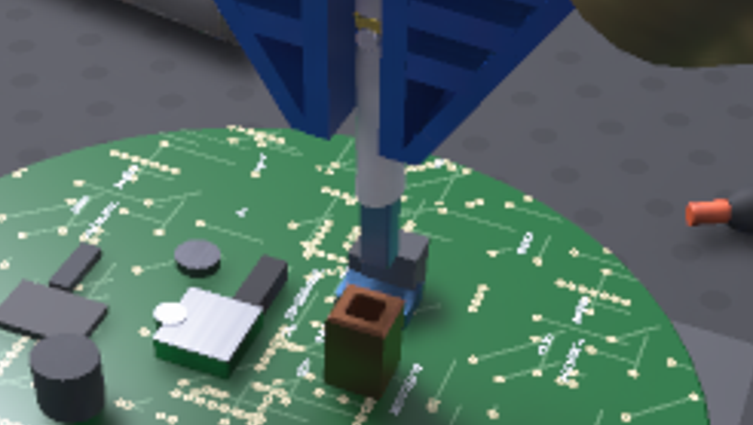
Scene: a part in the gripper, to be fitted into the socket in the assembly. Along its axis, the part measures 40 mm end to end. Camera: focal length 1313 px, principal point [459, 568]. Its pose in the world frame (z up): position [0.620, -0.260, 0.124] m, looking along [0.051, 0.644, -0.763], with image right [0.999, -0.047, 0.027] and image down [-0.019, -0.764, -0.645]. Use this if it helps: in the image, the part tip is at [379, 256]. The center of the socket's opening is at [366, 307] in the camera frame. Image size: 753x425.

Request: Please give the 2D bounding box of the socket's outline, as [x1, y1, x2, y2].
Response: [343, 292, 388, 322]
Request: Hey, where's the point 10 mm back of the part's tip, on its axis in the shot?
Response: [380, 178]
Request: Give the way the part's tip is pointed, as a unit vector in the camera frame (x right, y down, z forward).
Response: [-0.06, 0.63, 0.78]
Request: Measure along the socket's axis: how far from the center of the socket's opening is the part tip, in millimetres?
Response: 4.5 mm
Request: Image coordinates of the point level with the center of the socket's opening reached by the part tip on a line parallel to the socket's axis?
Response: [377, 289]
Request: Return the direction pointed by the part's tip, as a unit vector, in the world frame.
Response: [-0.03, 0.02, -1.00]
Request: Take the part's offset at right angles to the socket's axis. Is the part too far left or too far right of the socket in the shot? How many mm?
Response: Right, 1.1 mm
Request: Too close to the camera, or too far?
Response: Too far.
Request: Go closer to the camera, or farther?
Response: Closer.
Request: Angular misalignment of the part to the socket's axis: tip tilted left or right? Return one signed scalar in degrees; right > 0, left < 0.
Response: 2
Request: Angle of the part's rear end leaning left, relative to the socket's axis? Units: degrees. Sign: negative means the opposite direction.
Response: 2
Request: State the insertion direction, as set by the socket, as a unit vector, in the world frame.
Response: [-0.07, 0.03, -1.00]
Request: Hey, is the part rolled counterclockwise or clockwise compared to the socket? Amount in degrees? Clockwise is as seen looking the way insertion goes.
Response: Hard to tell from this view: somewhere between 23° clockwise and 12° counterclockwise. I'd look again from closer, or from another side.
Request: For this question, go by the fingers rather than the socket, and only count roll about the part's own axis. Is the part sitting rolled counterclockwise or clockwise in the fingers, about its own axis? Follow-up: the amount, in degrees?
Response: Unclear from this view: probably between 11° clockwise and 24° counterclockwise. I'd look again from closer, or from another side.
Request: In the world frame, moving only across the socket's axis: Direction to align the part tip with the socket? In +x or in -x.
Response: -x
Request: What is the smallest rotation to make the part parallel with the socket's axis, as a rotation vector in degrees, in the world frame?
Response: [0, 2, 0]
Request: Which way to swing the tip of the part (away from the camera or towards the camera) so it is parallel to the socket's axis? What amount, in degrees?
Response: 0°
